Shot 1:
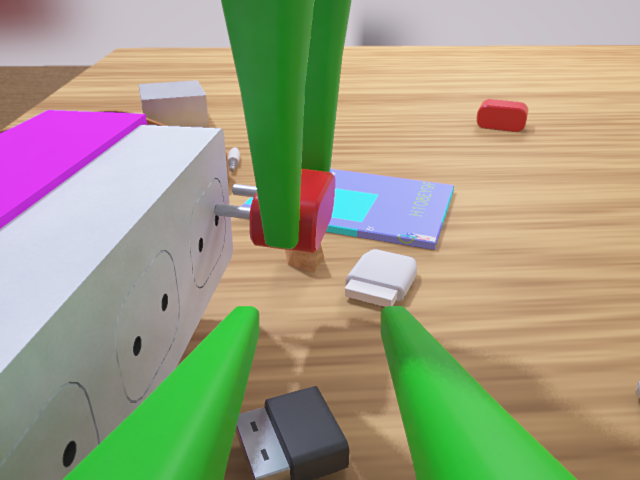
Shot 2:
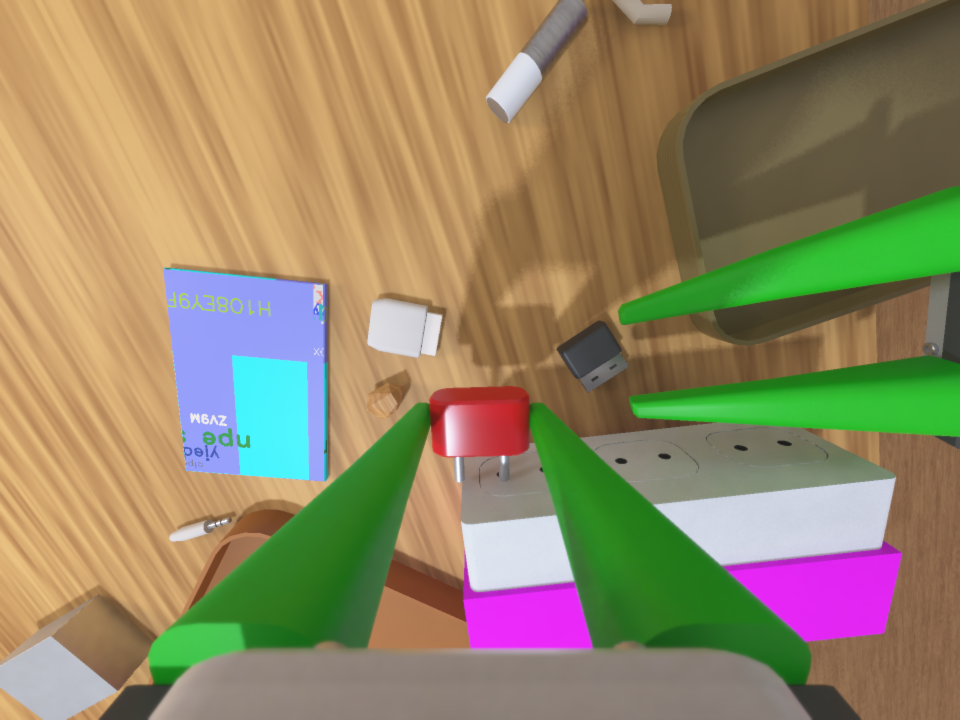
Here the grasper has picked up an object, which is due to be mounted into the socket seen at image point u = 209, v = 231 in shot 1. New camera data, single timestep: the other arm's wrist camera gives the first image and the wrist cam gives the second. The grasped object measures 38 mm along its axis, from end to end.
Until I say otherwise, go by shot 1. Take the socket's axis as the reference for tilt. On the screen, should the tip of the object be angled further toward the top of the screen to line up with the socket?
No

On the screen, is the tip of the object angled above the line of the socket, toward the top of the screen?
Yes

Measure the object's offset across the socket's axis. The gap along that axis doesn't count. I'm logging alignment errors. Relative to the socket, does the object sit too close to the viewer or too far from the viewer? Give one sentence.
It sits too far from the viewer.

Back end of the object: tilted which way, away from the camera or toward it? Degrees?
Toward the camera, 3°

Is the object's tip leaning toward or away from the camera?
It's leaning away from the camera.

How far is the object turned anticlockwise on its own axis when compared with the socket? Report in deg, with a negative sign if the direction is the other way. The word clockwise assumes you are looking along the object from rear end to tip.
-1

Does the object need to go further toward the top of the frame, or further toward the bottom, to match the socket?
Further toward the bottom

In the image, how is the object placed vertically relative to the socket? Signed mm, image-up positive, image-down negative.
+12 mm
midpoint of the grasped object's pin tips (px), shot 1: [225, 198]
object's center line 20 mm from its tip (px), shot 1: [276, 205]
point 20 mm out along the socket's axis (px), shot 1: [265, 235]
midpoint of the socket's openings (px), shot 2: [523, 471]
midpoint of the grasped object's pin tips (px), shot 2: [482, 479]
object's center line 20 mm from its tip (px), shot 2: [480, 436]
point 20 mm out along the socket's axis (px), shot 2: [520, 430]
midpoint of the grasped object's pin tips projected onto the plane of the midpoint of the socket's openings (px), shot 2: [482, 482]
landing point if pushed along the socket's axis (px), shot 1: [222, 198]
